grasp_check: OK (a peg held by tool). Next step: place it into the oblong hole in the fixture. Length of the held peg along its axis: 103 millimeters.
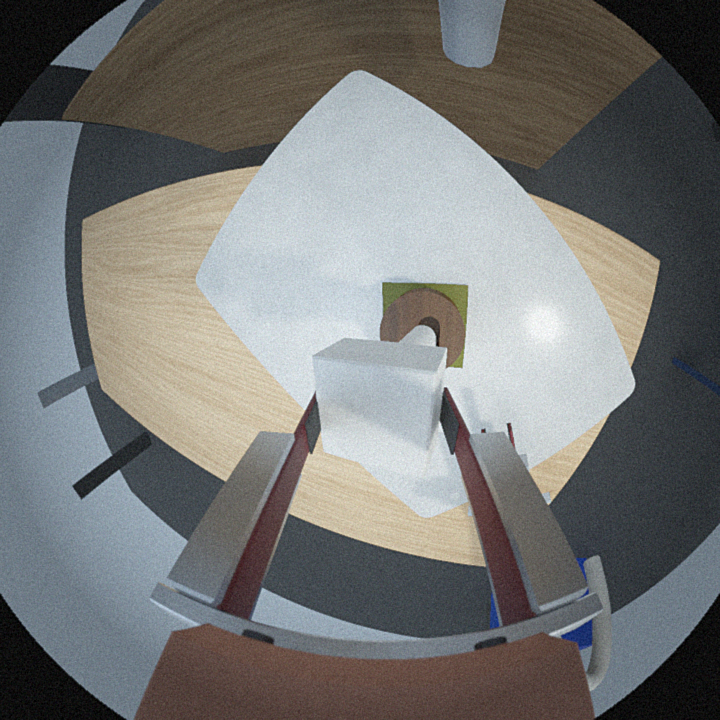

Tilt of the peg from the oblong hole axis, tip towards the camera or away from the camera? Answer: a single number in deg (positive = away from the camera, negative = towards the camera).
-1
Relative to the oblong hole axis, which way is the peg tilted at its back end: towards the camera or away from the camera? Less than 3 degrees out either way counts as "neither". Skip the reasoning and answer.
neither
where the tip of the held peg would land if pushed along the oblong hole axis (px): (425, 334)
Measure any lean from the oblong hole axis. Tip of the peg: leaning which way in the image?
Right
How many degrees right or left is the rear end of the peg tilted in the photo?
8° left.
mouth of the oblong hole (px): (428, 336)
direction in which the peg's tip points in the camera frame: [0.42, -0.33, 0.85]
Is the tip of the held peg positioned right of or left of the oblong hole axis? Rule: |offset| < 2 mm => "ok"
left
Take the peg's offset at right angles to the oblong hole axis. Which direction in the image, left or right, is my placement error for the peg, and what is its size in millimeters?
Left, 3.5 mm
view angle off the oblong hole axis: 15 degrees
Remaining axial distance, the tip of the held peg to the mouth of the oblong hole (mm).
Hard to tell at this size: about 23 to 48 mm. A closer look would help.
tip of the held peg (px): (422, 349)
